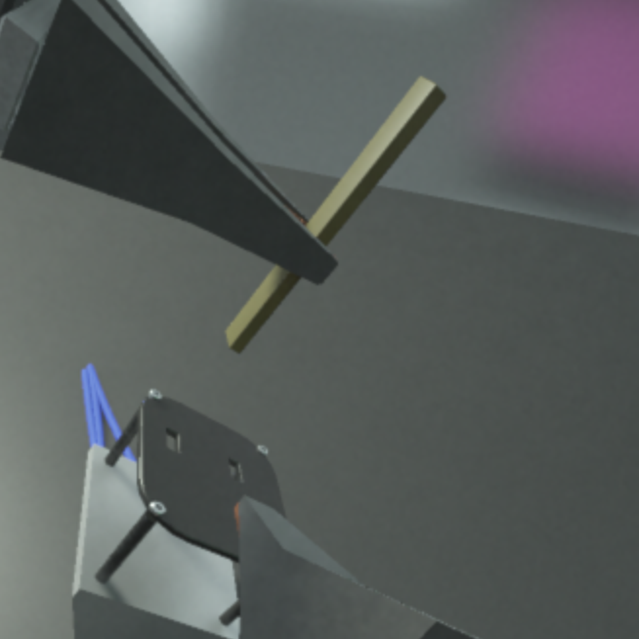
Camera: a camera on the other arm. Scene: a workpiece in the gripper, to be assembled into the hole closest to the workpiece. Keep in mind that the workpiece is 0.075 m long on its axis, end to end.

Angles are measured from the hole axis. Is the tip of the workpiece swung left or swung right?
It's swung left.
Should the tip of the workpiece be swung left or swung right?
It should be swung right.
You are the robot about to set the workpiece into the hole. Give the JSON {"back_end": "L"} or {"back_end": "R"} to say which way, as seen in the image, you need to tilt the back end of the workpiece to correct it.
{"back_end": "L"}
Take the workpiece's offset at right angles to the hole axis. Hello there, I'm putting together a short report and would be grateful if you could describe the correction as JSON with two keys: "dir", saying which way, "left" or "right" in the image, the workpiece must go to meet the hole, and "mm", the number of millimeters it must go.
{"dir": "right", "mm": 3}
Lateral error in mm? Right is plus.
-3 mm
